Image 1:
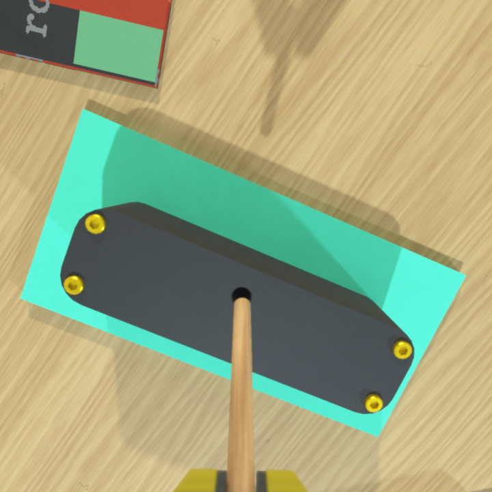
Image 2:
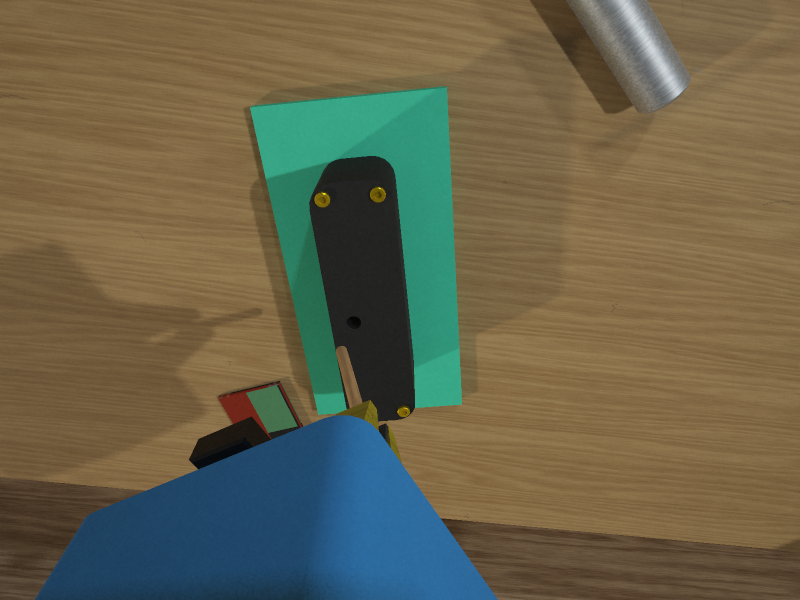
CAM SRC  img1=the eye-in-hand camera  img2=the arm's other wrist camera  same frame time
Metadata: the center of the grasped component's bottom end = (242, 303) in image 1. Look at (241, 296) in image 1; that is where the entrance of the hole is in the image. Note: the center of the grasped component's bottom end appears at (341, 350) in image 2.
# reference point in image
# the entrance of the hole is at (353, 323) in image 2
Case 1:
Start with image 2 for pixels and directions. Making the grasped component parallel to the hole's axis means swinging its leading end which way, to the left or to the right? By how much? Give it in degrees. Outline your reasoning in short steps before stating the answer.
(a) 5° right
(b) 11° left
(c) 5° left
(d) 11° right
Leading end at (341, 350)
30 mm back along its center line: (352, 391)
If it were straight, that would be at (332, 402)
The difference has a component of 18.1 px to the right
At about 3.07 px/mm, that's 18.1 / 3.07 = 5.9 mm
Its back end leans asin(5.9 / 30) = 11° that way, so its leading end points to the left
Final answer: d
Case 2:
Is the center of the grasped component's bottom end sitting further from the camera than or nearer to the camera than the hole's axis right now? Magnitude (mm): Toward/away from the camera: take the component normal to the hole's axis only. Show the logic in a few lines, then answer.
Image 2: leading end at (341, 350), hole at (353, 323)
Image 1: leading end at (242, 303), hole at (241, 296)
Let g be the gap along the axis, d the offset away from image 2's camera, and s the offset to the right in image 2
s ≈ -3.1 mm
In image 2 it looks 10.9 mm out along the axis: 0.53 g + 0.85 d + 0.01 s = 10.9
In image 1 it looks 1.8 mm out along the axis: 0.3 g - 0.56 d + 0.78 s = 1.8
Solving: g = 17.6 mm, d = 1.9 mm
Final answer: further, 1.9 mm
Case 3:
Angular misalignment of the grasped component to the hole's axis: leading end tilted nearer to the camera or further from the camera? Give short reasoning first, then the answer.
Leading end at (341, 350)
30 mm back along its center line: (352, 391)
If it were straight, that would be at (332, 402)
The difference has a component of 12.3 px nearer to the camera
At about 2.39 px/mm, that's 12.3 / 2.39 = 5.1 mm
Its back end leans asin(5.1 / 30) = 10° that way, so its leading end points further from the camera
Final answer: further
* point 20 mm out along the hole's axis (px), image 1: (240, 320)
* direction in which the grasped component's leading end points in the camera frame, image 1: [-0.02, -0.44, 0.90]
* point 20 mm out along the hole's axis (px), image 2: (349, 351)
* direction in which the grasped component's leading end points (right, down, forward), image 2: [-0.22, -0.35, 0.91]
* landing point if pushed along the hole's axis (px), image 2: (345, 325)
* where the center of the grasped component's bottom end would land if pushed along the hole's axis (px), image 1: (243, 285)
